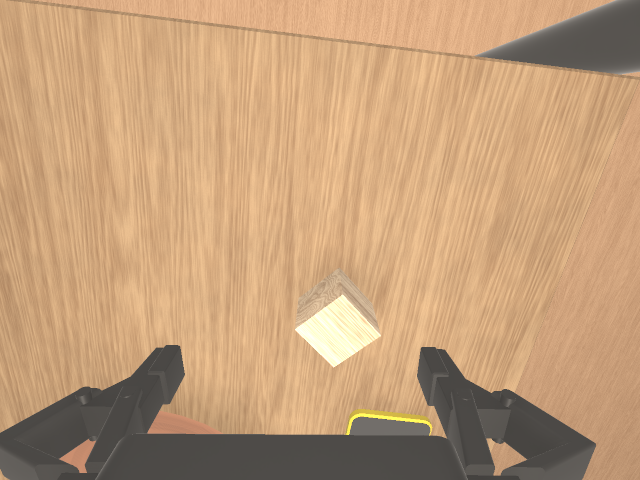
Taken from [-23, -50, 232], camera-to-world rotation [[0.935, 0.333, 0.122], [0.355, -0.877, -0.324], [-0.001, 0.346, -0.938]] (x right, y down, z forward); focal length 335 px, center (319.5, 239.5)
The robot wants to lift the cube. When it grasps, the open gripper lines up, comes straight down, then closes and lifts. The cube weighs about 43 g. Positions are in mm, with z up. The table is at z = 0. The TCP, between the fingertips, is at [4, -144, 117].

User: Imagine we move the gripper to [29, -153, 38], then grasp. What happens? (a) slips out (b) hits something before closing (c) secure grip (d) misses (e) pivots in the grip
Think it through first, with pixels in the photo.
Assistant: Open fingertips: [263, 300] and [413, 301]
Their height above the table: 38 mm
Way in: clear.
The fingers overlap it by 4 mm from their tips.
They meet a corner or a slope.
That's too steep for friction to hold.
Answer: a
